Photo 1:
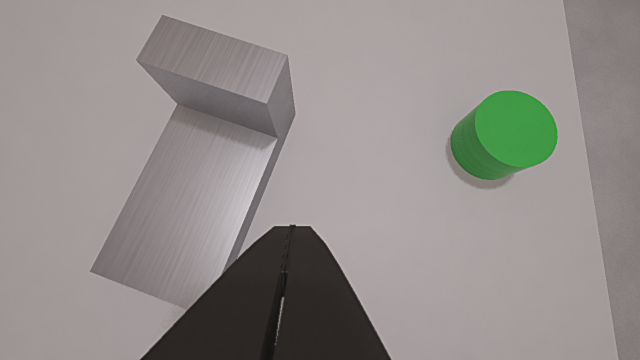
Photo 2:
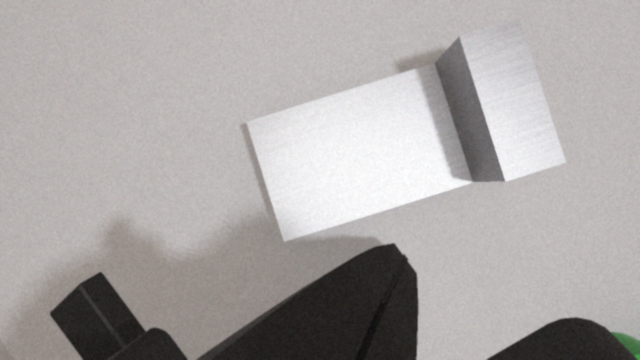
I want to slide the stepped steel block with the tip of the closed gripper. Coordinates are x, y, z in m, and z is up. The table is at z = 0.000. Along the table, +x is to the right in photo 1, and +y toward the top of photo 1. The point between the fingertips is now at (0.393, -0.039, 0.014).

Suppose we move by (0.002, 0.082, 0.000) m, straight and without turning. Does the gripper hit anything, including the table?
Yes.

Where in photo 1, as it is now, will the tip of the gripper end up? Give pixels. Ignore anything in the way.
(300, 82)

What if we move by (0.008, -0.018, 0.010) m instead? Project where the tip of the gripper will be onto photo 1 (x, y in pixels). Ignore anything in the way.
(308, 275)

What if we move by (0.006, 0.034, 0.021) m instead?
(304, 153)
